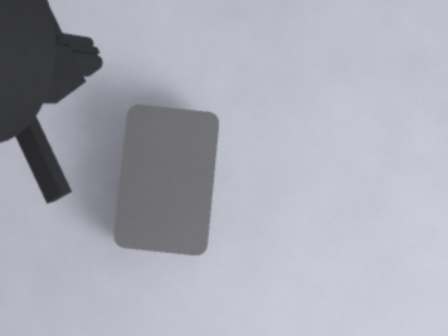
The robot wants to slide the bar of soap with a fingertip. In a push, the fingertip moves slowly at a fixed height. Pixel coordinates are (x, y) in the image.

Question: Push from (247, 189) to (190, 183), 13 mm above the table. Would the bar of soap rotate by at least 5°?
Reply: No.
